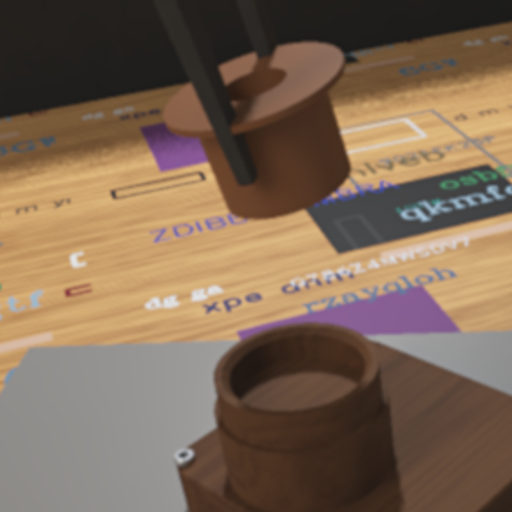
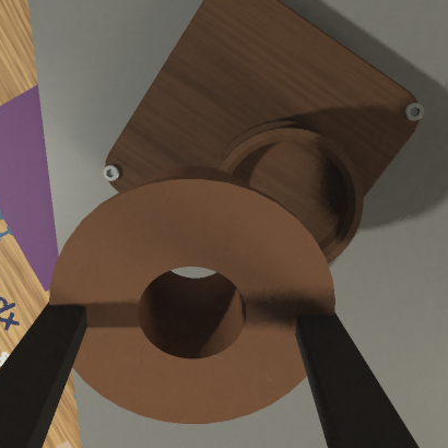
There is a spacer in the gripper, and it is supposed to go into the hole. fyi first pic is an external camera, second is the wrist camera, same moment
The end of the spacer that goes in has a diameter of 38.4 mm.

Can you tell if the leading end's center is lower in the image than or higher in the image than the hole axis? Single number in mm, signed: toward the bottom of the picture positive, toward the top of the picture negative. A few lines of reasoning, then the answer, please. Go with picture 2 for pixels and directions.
Leading end at [194, 242], hole at [285, 204]
Gap along the axis ≈ 46.5 mm
Pushed straight in, it lands at [208, 206]
Its miss has a component of 3.4 px toward the bottom of the picture
Scale that way ≈ 2.93 px/mm
Offset = 3.4 / 2.93 = 1.2 mm
So: 1.2
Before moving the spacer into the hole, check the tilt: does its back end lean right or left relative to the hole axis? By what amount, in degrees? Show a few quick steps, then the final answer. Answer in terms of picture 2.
Leading end at [194, 242]
30 mm back along its center line: [192, 312]
If it were straight, that would be at [178, 285]
The difference has a component of 13.4 px right
At about 5.46 px/mm, that's 13.4 / 5.46 = 2.5 mm
Its back end leans asin(2.5 / 30) = 5° that way, so its leading end points left
So: 5 degrees right
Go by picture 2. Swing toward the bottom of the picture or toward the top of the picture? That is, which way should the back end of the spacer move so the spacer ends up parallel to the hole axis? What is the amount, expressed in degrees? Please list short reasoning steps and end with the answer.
Leading end at [194, 242]
30 mm back along its center line: [192, 312]
If it were straight, that would be at [178, 285]
The difference has a component of 27.5 px toward the bottom of the picture
At about 5.2 px/mm, that's 27.5 / 5.2 = 5.3 mm
Its back end leans asin(5.3 / 30) = 10° that way, so its leading end points toward the top of the picture
So: 10 degrees up
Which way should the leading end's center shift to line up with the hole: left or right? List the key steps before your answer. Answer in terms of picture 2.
Leading end at [194, 242], hole at [285, 204]
Gap along the axis ≈ 46.5 mm
Pushed straight in, it lands at [208, 206]
Its miss has a component of 77.4 px left
Scale that way ≈ 3.0 px/mm
Offset = 77.4 / 3.0 = 25.8 mm
So: Right
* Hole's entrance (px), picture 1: [296, 365]
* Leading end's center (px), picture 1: [288, 184]
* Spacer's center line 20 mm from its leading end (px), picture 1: [265, 121]
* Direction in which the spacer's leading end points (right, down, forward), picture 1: [0.26, 0.73, 0.63]
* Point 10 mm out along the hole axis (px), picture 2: [288, 210]
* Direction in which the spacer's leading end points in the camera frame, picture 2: [0.01, -0.36, 0.93]
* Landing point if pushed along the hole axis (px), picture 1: [308, 321]
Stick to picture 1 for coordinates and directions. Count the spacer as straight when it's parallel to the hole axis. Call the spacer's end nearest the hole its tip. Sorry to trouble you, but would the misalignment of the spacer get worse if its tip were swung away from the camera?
Yes
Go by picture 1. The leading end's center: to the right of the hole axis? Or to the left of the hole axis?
Right
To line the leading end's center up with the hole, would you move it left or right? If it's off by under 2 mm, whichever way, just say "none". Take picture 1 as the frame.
Left
